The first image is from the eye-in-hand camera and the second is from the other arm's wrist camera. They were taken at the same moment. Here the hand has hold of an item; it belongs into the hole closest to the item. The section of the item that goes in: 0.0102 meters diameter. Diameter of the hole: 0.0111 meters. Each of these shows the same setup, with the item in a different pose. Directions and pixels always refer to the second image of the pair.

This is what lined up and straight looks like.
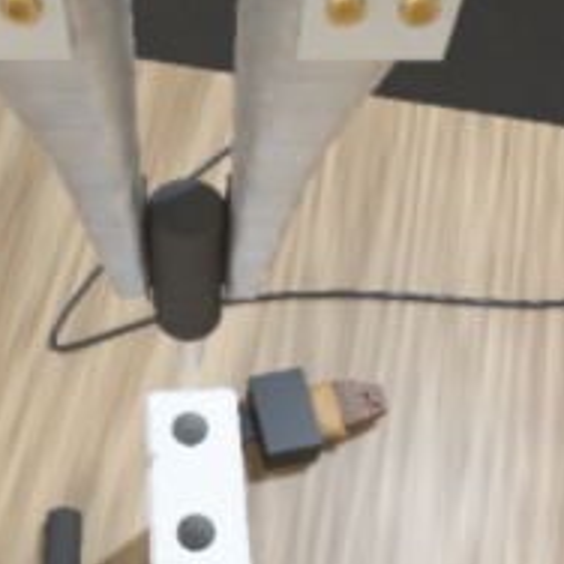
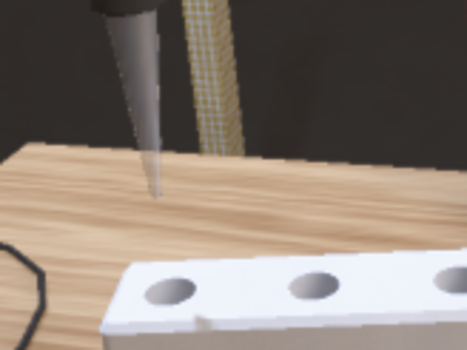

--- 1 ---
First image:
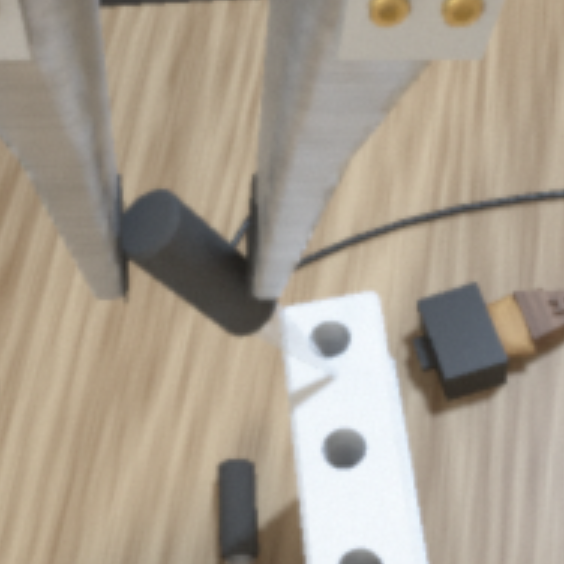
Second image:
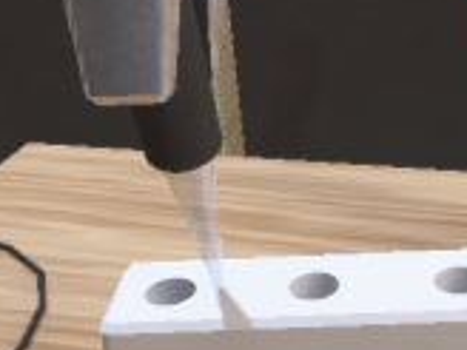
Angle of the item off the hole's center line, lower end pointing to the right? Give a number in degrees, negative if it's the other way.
5

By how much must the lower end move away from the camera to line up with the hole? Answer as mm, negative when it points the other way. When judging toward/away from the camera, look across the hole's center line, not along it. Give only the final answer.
2

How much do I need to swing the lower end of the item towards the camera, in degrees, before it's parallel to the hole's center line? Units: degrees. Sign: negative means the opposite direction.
19

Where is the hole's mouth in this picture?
(170,291)
